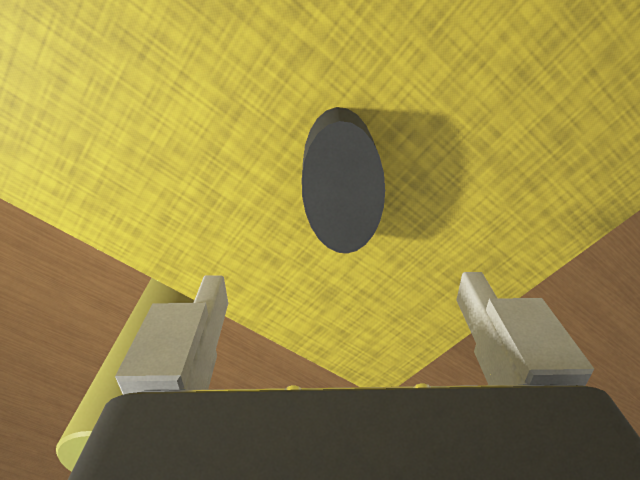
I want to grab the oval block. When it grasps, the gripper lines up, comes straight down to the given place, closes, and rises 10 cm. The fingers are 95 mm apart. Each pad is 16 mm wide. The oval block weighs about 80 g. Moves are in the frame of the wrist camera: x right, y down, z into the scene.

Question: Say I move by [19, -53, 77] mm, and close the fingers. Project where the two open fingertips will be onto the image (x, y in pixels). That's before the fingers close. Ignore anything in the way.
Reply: [287, 185] and [445, 183]

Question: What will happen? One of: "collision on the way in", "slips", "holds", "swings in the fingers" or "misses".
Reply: holds

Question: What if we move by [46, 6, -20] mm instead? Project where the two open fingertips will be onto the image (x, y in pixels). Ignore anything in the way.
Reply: [341, 312] and [606, 309]

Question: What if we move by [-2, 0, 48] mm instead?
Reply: [243, 278] and [422, 275]

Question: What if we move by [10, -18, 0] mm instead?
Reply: [250, 244] and [482, 241]

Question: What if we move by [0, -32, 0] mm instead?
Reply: [226, 210] and [458, 207]

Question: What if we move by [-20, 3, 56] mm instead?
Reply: [214, 282] and [386, 280]

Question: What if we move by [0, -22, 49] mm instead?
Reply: [248, 236] and [426, 233]

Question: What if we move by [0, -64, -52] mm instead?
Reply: [181, 83] and [524, 79]

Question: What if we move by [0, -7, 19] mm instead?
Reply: [236, 268] and [444, 265]
